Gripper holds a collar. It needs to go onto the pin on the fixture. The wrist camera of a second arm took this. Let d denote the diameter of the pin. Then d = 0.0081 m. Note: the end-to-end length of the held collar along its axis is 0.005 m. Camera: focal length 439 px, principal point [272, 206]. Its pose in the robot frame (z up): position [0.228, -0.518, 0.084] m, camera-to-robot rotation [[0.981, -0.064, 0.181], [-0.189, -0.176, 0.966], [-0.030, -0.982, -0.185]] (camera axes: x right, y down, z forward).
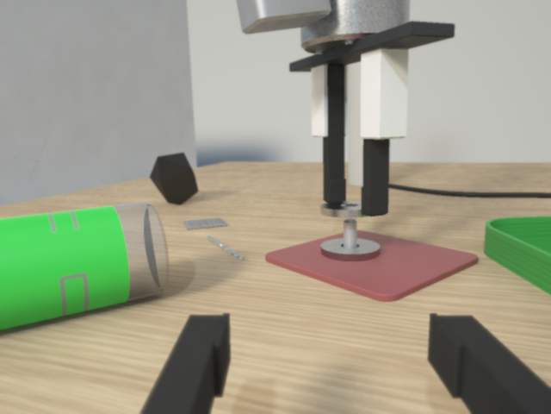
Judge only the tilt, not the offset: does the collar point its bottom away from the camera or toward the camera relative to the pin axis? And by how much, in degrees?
1.8° toward
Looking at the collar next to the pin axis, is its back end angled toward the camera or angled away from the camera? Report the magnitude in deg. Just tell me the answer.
1.8° away
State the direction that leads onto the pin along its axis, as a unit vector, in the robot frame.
[0.00, 0.00, -1.00]
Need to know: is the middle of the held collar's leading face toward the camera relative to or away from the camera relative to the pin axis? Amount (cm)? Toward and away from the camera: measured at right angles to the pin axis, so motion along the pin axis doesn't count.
Unclear from this view: probably between 0.5 cm toward and 0.8 cm away. A closer look or another angle would help.
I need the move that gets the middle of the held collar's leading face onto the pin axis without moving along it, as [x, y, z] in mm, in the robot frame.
[-0.1, 0.0, 0.0]
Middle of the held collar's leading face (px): [350, 212]
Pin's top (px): [350, 219]
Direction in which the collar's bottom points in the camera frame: [0.04, 0.99, 0.15]
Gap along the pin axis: 0.5 cm
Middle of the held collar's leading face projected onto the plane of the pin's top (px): [350, 219]
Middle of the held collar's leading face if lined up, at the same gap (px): [350, 212]
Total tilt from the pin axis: 2.1°
